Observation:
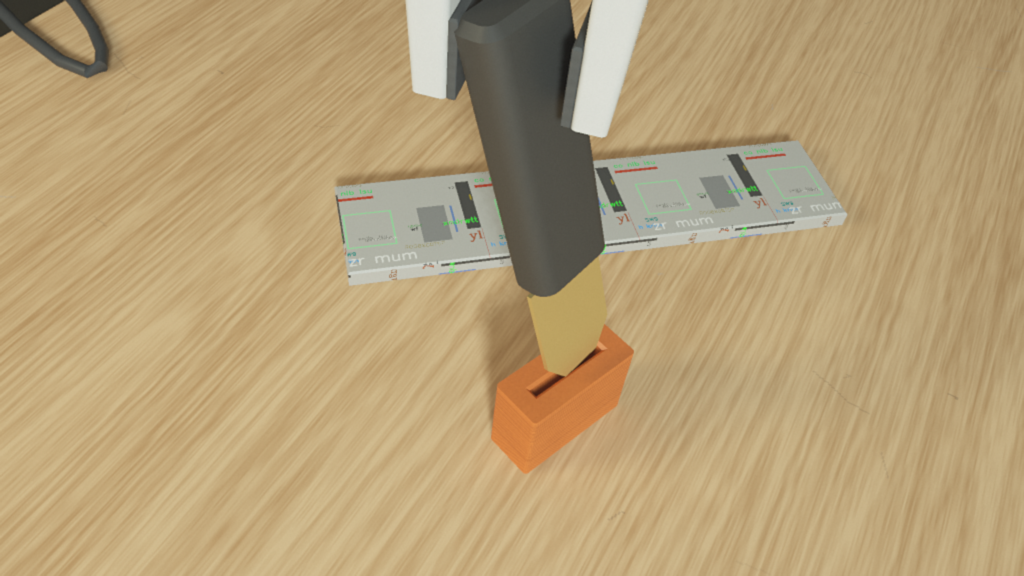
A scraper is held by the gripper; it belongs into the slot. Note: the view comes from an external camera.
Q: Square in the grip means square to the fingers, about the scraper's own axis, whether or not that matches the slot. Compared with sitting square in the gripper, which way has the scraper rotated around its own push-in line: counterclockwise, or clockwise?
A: It has rotated clockwise, by 29 degrees.
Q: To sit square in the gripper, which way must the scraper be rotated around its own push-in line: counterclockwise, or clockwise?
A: It must be rotated counterclockwise, by 29 degrees.
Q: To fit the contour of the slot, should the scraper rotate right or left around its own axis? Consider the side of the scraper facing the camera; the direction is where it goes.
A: Left
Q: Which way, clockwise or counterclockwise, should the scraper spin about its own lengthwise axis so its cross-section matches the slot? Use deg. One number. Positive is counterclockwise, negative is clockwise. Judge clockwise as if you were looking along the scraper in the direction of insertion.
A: -5
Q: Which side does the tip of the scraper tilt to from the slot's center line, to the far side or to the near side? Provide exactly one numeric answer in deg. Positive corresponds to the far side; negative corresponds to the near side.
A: 0
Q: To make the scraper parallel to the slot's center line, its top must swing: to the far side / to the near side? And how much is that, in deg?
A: 0°
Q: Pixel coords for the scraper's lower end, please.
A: (580, 360)
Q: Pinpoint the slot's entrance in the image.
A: (567, 368)
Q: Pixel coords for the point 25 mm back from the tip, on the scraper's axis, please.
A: (567, 295)
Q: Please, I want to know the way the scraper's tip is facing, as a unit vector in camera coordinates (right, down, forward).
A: [0.18, 0.68, 0.71]
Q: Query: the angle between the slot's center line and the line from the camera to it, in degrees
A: 36°
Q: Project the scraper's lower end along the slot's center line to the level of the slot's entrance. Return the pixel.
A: (578, 368)
